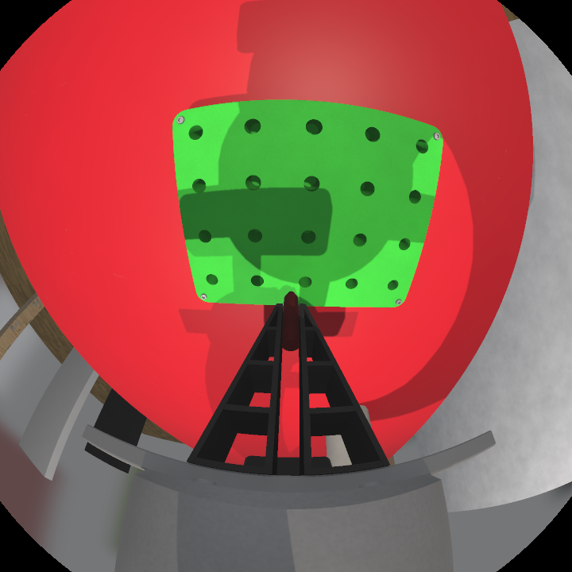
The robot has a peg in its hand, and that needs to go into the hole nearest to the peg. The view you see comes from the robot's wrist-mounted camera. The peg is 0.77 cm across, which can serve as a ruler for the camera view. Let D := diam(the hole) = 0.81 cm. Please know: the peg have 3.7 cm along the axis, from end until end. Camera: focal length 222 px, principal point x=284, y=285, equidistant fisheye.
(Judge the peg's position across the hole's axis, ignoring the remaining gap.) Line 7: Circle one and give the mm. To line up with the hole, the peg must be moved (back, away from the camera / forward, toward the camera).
Back, away from the camera, 1.9 mm

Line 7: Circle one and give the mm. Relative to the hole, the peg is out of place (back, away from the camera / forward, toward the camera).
Forward, toward the camera, 1.9 mm

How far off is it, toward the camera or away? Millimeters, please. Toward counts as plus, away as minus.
+1.9 mm

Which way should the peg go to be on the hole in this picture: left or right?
right

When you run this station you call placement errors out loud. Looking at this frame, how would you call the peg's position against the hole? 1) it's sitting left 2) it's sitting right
1
